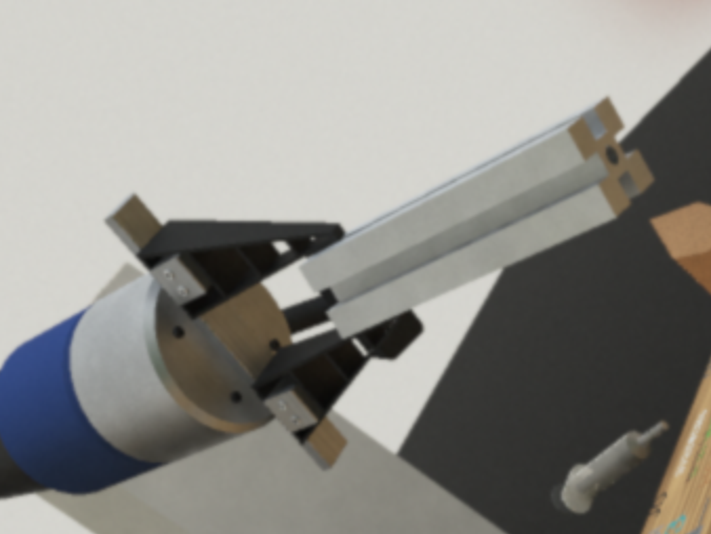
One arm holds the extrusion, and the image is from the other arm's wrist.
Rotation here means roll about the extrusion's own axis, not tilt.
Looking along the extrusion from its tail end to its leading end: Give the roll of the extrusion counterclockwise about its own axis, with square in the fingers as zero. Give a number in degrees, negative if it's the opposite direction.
11

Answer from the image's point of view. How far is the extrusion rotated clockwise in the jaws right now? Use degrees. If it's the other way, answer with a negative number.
11

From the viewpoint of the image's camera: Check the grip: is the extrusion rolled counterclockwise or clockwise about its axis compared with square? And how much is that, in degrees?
clockwise, 11°
